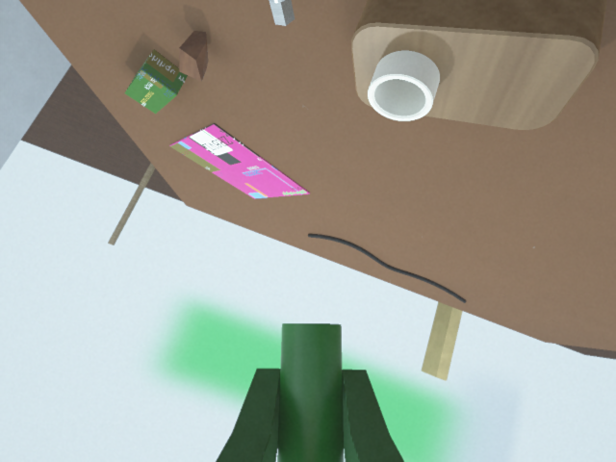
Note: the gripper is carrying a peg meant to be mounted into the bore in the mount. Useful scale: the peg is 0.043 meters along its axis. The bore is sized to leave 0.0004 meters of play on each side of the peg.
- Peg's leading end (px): (311, 324)
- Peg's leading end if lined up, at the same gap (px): (322, 328)
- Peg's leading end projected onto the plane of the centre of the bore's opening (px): (389, 98)
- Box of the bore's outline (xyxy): [373, 80, 425, 117]

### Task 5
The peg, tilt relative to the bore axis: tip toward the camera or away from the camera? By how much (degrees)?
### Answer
Away, 1.5°
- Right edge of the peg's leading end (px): (341, 324)
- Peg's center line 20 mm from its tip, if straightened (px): (288, 392)

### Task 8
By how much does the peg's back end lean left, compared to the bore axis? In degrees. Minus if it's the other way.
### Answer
-19.3
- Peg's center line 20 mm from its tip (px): (311, 397)

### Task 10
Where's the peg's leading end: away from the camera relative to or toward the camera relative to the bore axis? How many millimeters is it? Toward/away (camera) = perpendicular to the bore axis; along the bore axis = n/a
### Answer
Away, 0.5 mm
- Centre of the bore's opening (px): (398, 100)
